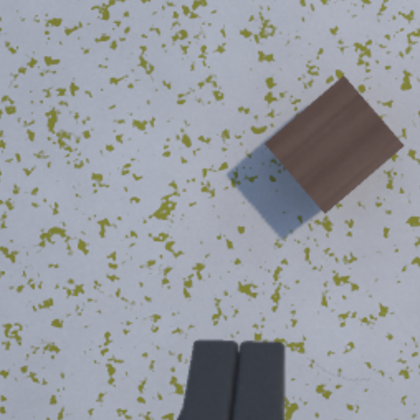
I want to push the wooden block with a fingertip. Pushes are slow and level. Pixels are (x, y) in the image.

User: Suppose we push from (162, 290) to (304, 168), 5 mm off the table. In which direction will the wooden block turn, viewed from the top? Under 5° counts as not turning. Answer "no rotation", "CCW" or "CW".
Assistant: no rotation
